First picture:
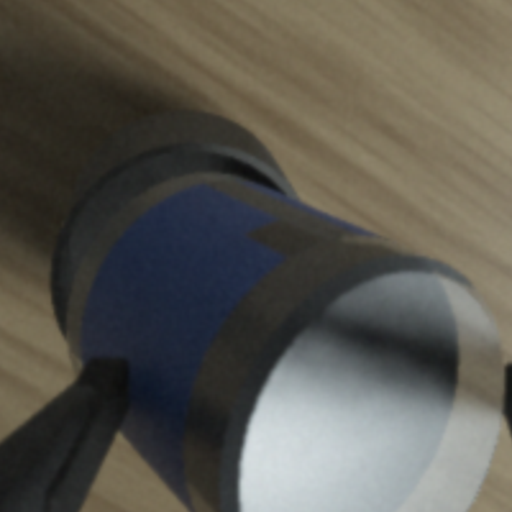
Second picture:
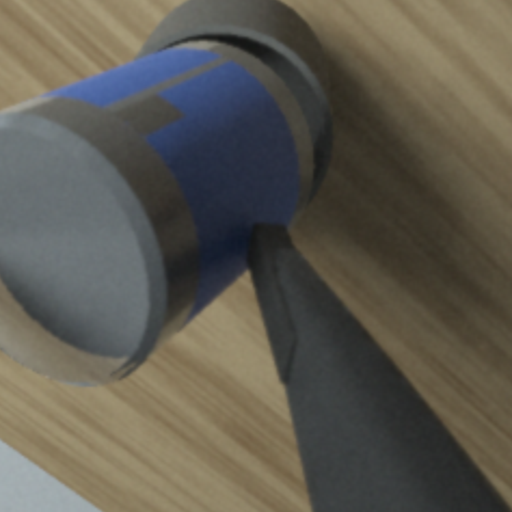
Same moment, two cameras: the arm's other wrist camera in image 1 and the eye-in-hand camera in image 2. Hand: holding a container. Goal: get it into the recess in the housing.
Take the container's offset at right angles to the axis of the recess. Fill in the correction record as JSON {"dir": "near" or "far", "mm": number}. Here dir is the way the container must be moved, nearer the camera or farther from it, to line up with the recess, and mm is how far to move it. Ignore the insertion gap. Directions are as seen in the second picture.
{"dir": "far", "mm": 1.4}
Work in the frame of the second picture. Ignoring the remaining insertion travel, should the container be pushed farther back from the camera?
Yes.
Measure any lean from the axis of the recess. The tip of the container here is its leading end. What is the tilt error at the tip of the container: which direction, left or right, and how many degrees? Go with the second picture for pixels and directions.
Right, 22.1°
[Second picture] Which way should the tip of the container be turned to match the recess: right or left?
Left
